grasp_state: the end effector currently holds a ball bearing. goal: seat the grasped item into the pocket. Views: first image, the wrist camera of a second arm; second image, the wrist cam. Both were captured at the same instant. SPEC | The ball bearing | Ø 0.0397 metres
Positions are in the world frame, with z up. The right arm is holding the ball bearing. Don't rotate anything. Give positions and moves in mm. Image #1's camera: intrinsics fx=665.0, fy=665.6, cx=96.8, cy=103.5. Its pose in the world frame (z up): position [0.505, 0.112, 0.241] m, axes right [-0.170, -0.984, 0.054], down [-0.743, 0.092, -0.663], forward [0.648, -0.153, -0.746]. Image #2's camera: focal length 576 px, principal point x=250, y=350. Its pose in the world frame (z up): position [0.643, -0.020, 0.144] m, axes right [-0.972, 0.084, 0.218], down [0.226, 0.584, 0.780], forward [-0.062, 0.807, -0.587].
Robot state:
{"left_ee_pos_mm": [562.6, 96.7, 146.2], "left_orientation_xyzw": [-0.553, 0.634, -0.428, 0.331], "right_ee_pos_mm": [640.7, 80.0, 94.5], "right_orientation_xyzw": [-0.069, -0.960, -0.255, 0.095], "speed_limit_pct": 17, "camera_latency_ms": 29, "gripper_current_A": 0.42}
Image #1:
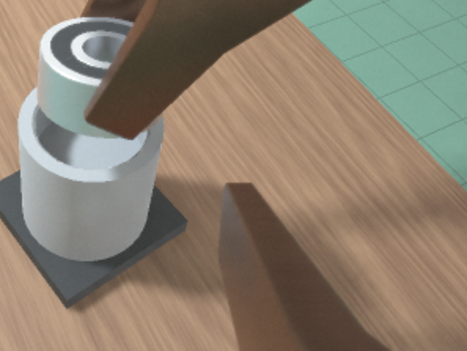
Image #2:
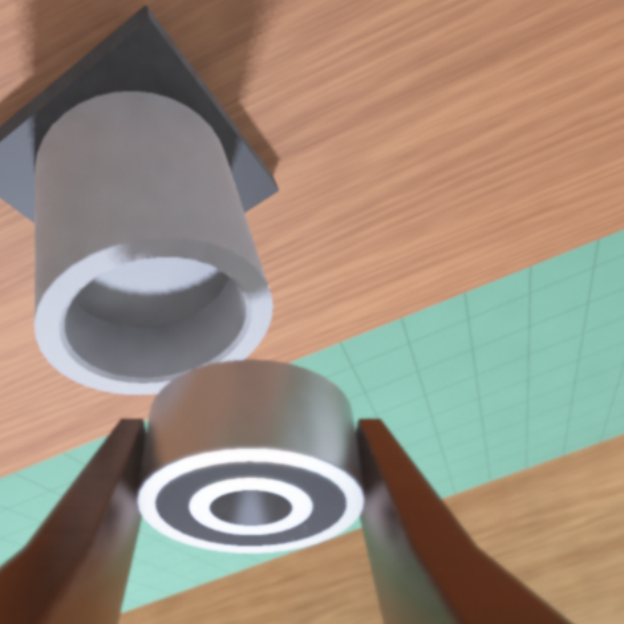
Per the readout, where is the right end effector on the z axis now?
94.5
